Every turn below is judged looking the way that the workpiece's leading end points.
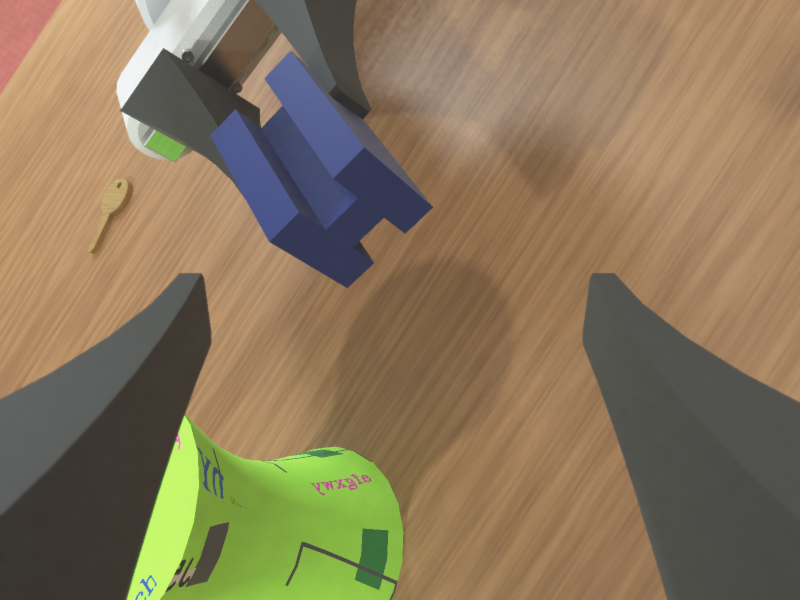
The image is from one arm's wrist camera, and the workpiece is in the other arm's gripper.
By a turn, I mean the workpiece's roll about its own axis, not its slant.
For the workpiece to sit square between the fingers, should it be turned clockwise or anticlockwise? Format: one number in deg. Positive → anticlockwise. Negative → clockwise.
-7
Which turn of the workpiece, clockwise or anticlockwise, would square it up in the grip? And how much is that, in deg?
clockwise, 7 deg
